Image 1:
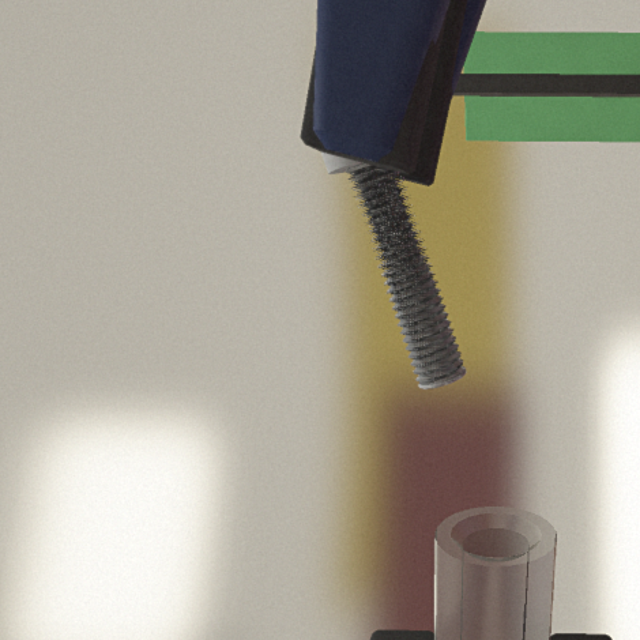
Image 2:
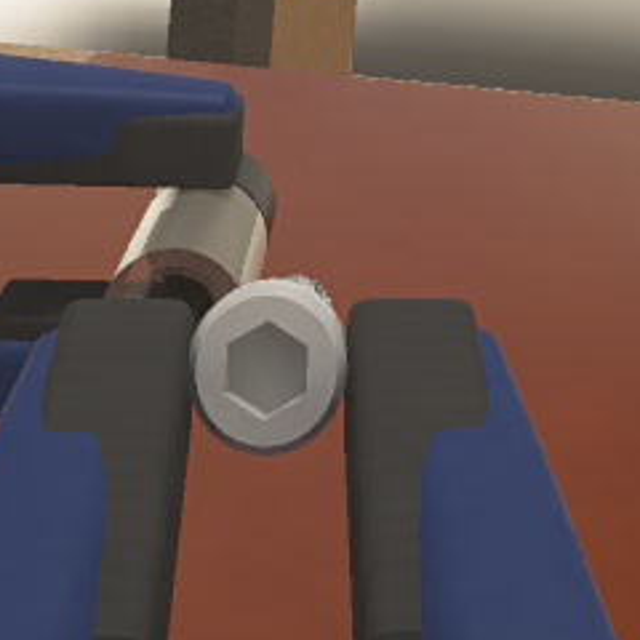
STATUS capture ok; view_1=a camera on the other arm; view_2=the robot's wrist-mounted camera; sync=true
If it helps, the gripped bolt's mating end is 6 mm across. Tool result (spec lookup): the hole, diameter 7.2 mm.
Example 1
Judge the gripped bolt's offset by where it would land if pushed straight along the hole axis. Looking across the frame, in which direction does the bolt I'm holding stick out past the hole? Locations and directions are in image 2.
To the right.
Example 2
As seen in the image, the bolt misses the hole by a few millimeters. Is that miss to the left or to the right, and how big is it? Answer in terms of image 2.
To the right, 9.6 mm
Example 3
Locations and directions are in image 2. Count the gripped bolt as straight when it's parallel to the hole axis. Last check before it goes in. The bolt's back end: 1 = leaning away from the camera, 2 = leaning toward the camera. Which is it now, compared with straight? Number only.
2
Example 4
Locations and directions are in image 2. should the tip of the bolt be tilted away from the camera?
no
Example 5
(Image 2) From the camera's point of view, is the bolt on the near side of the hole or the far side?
The near side.
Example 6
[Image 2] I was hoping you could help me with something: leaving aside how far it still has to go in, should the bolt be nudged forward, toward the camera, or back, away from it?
back
